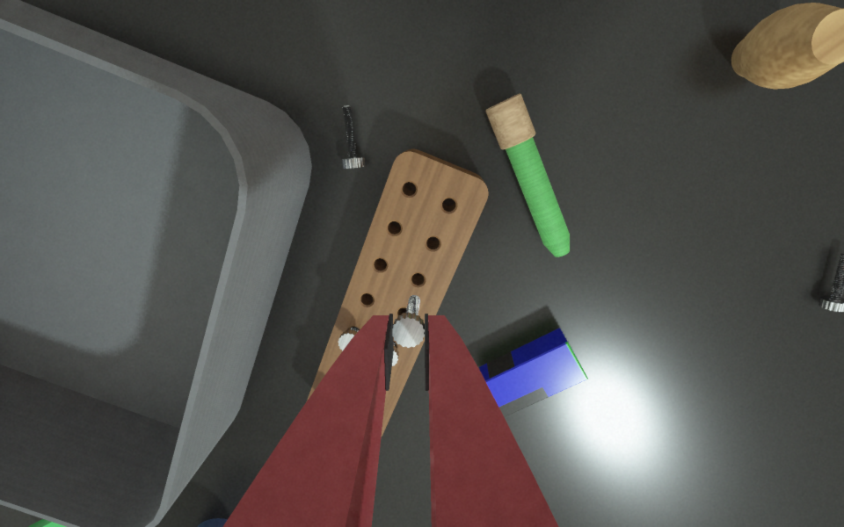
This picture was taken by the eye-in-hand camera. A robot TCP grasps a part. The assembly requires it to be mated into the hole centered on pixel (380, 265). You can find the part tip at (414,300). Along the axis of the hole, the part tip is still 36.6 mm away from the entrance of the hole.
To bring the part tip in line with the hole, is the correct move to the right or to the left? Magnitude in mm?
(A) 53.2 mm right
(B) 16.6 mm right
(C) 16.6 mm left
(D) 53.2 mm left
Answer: C
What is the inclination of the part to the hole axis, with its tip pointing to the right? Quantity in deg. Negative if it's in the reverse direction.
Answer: 0
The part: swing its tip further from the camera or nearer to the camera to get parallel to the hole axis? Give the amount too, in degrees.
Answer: 0 degrees
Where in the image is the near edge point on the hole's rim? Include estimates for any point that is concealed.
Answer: (381,259)
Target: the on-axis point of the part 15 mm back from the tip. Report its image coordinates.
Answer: (410,318)
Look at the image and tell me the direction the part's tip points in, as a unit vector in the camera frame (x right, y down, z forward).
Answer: [0.06, -0.30, 0.95]
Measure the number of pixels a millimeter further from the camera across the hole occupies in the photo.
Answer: 2.2
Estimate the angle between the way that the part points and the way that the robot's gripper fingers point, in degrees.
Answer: 4
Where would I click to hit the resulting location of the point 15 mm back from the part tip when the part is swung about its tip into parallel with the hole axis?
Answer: (410,318)
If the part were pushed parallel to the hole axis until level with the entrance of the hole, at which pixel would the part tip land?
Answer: (421,266)
